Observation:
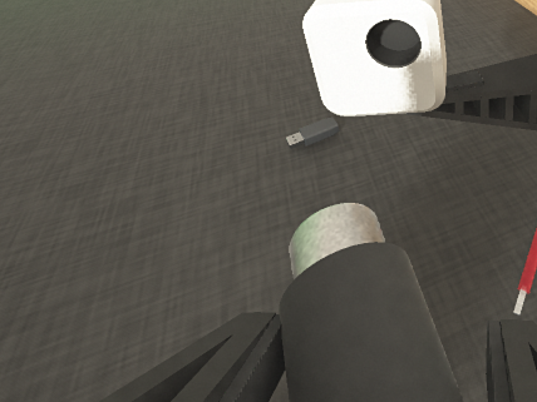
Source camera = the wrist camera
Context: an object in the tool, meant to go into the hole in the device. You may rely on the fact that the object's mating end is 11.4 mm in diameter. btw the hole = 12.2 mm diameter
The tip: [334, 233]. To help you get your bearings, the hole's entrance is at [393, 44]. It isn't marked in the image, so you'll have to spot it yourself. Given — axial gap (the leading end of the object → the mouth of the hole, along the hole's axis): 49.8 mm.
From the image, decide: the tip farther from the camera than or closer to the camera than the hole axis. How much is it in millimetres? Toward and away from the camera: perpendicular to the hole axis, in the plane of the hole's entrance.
farther, 1 mm

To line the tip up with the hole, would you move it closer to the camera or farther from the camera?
closer

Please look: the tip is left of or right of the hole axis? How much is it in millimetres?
left, 1 mm

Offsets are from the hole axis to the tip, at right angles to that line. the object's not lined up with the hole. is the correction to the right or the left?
to the right

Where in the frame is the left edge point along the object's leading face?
[291, 240]

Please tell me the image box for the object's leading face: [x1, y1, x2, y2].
[290, 203, 374, 262]

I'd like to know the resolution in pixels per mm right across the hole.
4.4

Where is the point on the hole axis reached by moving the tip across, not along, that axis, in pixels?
[343, 229]

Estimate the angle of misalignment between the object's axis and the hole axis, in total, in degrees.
26°
